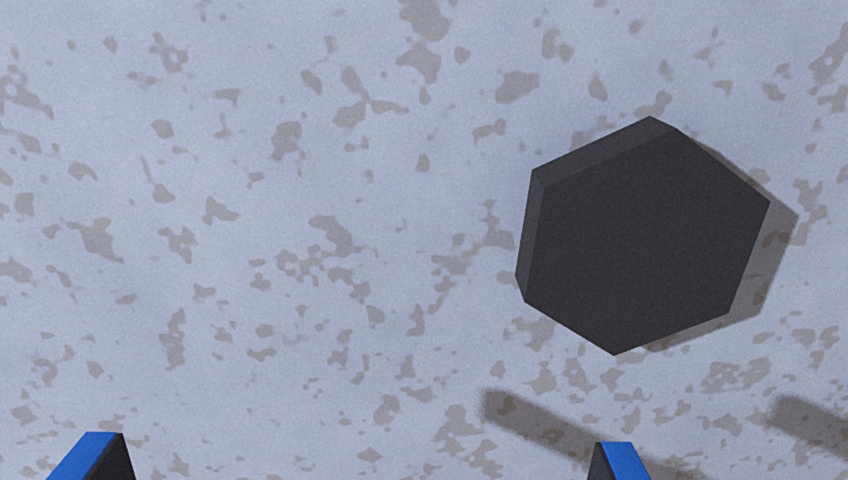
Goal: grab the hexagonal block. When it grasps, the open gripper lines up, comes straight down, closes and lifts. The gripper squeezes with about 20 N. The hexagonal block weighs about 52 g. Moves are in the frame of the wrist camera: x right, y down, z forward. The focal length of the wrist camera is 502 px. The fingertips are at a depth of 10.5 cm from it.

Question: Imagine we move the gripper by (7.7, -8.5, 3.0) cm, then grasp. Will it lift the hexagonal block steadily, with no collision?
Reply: No.

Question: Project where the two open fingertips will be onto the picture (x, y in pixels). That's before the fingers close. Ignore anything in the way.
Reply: (484, 91) and (837, 102)

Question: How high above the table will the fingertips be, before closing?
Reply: 0.8 cm
